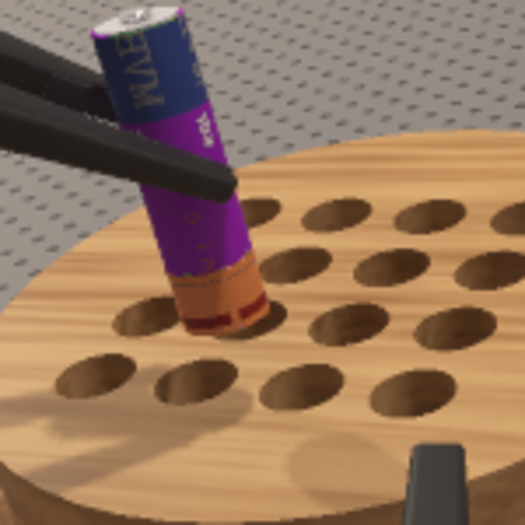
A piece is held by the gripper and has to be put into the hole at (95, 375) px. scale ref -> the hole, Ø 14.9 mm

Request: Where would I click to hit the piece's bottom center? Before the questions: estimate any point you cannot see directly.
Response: [227, 318]
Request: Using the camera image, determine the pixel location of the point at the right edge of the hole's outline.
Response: [136, 363]
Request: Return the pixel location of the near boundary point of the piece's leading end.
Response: [233, 333]
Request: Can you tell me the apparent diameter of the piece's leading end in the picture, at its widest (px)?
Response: 89
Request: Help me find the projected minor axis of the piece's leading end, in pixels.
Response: 31
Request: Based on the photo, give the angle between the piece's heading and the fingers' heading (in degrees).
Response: 53
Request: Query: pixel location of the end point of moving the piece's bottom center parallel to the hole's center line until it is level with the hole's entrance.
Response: [251, 404]
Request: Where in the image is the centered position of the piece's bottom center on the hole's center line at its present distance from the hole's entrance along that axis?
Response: [68, 294]
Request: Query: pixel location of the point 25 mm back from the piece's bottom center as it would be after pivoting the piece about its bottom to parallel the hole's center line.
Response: [188, 180]
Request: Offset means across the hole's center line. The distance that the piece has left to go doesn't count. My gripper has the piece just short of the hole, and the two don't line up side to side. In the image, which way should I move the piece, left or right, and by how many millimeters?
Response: Left, 23.8 mm
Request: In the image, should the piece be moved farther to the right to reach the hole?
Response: No
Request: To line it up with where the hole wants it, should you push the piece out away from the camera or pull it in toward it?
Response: Push out
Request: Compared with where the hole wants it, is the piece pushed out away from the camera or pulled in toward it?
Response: Pulled in
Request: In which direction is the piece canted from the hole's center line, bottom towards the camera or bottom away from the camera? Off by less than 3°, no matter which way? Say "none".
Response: Towards
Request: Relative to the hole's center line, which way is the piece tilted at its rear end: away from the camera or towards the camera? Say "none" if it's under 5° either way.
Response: Away
